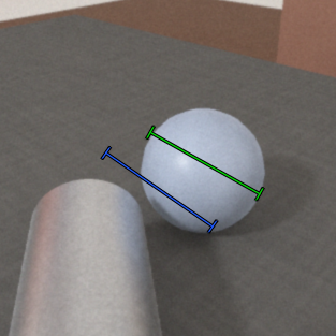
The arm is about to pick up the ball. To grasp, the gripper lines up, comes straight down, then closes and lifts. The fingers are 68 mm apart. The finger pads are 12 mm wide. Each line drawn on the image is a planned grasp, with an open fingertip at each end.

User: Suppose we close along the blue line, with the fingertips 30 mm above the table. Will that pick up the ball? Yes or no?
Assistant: No
